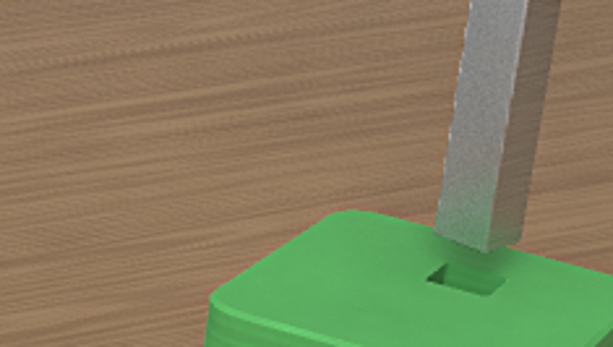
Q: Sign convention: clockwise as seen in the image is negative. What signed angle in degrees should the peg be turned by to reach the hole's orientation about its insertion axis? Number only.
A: 15
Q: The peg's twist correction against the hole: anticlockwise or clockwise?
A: The twist correction is anticlockwise.
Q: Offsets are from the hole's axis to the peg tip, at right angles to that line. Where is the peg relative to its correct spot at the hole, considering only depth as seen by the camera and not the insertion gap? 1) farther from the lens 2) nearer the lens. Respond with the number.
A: 1
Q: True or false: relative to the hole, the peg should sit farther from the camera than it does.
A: False
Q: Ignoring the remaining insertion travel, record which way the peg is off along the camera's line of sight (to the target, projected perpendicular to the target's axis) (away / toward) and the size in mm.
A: Away, 5.8 mm
